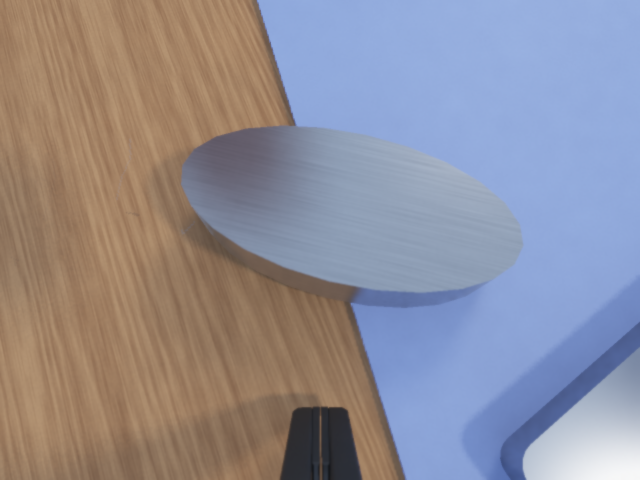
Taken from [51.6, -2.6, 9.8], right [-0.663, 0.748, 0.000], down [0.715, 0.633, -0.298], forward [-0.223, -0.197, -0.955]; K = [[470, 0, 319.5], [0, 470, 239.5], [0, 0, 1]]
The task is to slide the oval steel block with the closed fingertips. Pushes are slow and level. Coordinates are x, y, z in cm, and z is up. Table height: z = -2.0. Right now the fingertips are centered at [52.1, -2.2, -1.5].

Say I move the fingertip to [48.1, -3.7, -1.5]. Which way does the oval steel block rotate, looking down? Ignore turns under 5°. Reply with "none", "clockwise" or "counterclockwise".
counterclockwise

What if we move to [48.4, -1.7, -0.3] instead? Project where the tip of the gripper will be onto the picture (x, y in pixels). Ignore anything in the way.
[450, 299]
